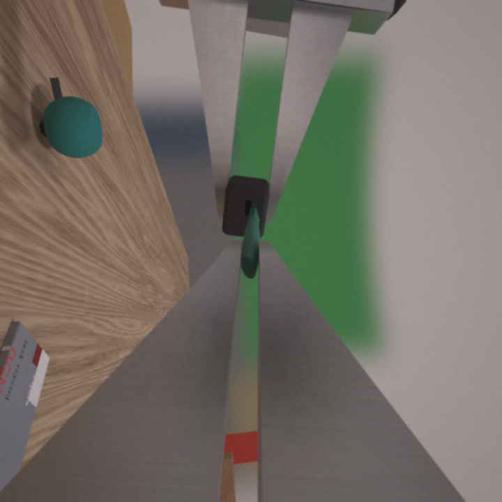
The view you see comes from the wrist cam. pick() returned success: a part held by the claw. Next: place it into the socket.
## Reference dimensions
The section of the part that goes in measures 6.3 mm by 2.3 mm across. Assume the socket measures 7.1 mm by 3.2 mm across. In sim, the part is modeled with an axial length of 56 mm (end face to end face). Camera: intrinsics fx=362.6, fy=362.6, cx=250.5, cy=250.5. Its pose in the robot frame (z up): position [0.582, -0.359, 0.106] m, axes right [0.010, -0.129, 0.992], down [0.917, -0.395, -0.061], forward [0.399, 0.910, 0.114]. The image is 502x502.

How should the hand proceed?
Turn the part 24° clockwise, as seen from its tail end. Move the part 3 mm to the left and 1 mm further from the camera. Then push it straight in.
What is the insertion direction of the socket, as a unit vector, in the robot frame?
[0.01, 0.99, 0.15]
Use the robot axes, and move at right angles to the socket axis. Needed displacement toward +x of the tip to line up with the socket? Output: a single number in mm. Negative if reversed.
0
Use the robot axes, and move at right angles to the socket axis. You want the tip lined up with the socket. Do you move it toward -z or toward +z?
-z
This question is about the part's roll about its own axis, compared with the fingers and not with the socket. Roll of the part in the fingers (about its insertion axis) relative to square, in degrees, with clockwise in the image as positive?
-20°
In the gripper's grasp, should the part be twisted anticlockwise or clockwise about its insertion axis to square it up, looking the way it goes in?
Clockwise
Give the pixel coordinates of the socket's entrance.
(247, 207)
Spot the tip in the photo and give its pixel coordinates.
(255, 213)
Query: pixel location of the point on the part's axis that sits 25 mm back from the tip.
(252, 232)
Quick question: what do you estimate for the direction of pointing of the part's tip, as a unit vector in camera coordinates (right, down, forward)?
[0.04, -0.39, 0.92]
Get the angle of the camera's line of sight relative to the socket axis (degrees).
16
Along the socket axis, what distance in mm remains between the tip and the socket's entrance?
10 mm
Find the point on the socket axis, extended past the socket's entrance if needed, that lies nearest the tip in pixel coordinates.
(247, 214)
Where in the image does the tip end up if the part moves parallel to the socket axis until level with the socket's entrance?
(255, 207)
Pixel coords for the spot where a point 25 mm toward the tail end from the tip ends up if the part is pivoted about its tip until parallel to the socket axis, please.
(253, 232)
